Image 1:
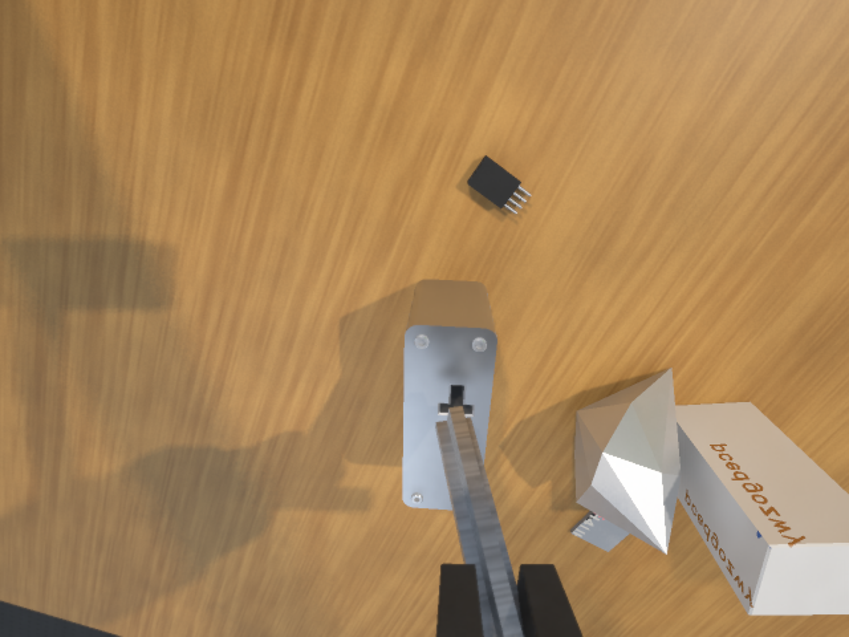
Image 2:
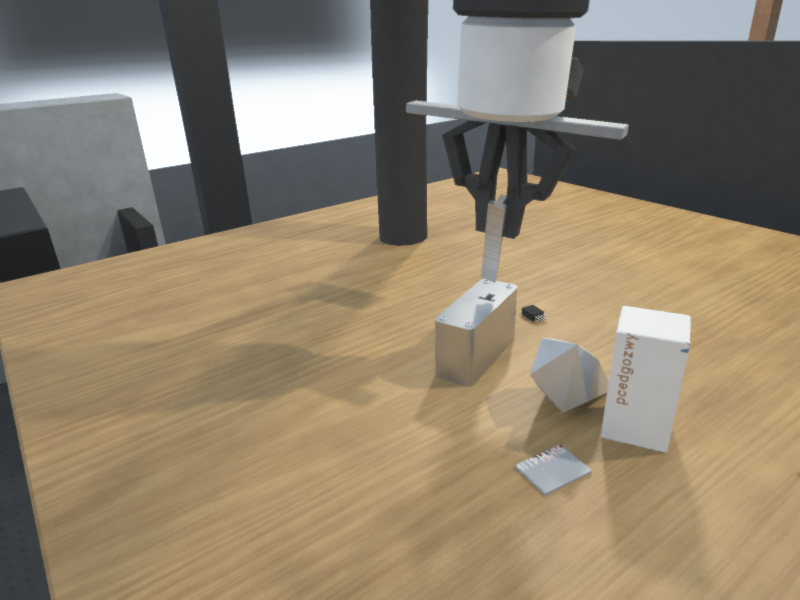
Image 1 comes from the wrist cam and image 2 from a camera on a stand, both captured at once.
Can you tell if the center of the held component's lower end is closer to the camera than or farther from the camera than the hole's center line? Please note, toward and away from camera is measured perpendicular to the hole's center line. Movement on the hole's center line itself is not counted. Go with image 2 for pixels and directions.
farther
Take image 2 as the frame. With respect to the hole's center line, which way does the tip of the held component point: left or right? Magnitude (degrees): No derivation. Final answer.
left, 3 degrees
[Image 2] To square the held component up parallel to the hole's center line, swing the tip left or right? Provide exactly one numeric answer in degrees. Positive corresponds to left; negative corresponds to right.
-3
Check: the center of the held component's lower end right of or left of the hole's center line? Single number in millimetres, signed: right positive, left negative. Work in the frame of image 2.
1
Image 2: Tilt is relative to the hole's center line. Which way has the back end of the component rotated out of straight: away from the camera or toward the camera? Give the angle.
Toward the camera, 27°
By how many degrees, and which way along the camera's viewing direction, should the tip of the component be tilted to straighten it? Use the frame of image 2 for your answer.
27° toward the camera
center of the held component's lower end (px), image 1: (454, 416)
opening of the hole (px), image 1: (456, 400)
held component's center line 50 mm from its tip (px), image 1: (502, 613)
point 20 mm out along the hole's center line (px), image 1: (457, 440)
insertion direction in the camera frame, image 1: [0.06, -0.41, 0.91]
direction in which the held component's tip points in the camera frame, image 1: [-0.17, -0.74, 0.65]
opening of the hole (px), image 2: (489, 296)
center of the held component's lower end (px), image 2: (491, 274)
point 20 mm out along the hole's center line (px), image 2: (490, 270)
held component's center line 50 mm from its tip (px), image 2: (497, 224)
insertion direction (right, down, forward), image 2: [0.04, 0.90, 0.44]
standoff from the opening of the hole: 15 mm
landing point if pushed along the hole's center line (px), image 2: (490, 293)
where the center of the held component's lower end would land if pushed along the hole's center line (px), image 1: (453, 388)
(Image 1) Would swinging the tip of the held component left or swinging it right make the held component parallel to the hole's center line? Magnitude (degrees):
right, 12 degrees
